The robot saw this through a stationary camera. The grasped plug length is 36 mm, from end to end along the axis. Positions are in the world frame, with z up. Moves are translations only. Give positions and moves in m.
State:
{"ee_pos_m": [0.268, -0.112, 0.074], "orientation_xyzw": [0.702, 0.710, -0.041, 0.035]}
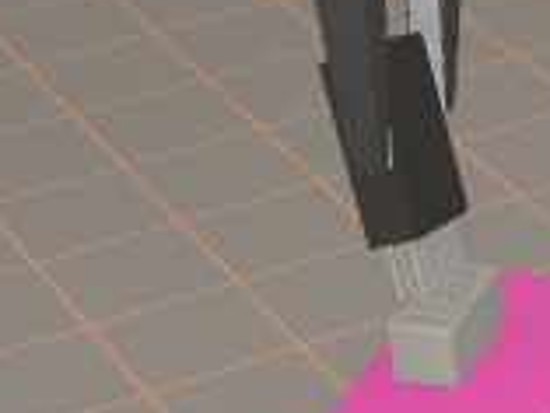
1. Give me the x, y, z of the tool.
[0.268, -0.112, 0.074]
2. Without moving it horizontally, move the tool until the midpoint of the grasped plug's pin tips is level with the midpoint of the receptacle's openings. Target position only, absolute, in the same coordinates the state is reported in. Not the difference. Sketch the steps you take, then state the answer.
Now at [0.268, -0.112, 0.074]
Move by [0.000, 0.000, -0.002]
x: 0.268 + 0.000 = 0.268
y: -0.112 + 0.000 = -0.112
z: 0.074 - 0.002 = 0.072
So: [0.268, -0.112, 0.072]
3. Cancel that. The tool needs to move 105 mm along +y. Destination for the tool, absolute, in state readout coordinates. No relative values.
[0.268, -0.007, 0.074]
